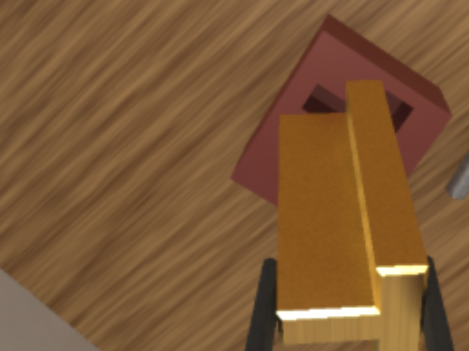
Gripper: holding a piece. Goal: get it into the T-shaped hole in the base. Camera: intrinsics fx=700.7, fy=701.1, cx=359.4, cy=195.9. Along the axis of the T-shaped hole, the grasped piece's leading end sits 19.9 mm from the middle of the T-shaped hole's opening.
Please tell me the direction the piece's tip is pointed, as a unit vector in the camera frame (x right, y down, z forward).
[-0.09, -0.57, 0.81]
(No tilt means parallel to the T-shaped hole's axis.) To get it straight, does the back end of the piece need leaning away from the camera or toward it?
Toward the camera
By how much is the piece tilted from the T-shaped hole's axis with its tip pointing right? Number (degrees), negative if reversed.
-6.0
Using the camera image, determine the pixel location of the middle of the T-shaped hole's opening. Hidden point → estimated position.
(348, 121)
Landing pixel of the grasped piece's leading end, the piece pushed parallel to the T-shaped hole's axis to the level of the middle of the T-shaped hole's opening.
(332, 110)
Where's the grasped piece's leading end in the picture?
(330, 125)
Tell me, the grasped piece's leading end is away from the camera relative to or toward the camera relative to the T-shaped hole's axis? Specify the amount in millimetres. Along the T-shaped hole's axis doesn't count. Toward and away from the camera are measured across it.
toward, 4 mm
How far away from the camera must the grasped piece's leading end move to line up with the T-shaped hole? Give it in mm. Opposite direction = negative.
+4
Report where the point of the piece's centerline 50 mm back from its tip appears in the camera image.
(339, 209)
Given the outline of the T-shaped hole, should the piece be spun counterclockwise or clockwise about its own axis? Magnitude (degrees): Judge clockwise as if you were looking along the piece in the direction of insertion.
clockwise, 33.7 deg
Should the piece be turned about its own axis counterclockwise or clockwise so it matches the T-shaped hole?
clockwise
